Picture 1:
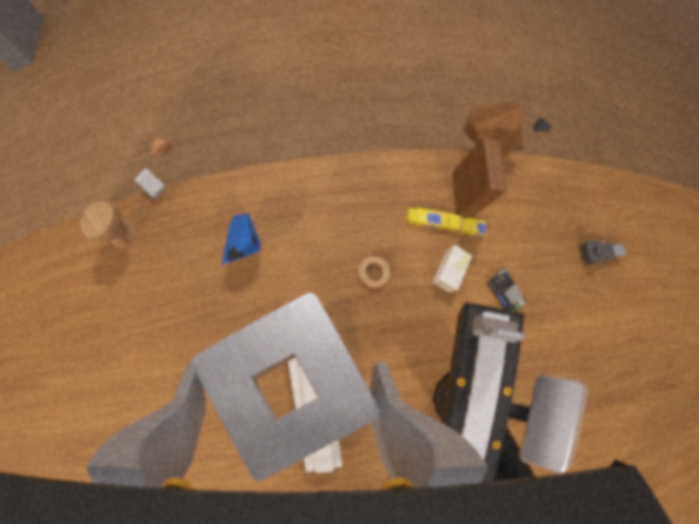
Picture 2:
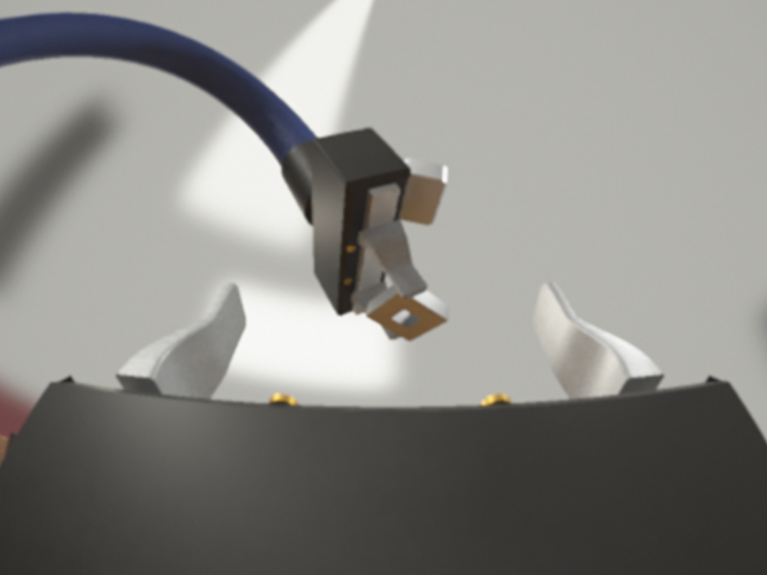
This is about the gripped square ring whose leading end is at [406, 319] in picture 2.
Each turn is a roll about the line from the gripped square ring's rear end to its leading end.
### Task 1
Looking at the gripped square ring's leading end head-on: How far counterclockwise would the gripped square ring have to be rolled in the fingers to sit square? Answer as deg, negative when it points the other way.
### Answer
+28

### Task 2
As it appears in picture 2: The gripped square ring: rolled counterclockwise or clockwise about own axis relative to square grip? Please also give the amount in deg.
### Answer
clockwise, 28 deg
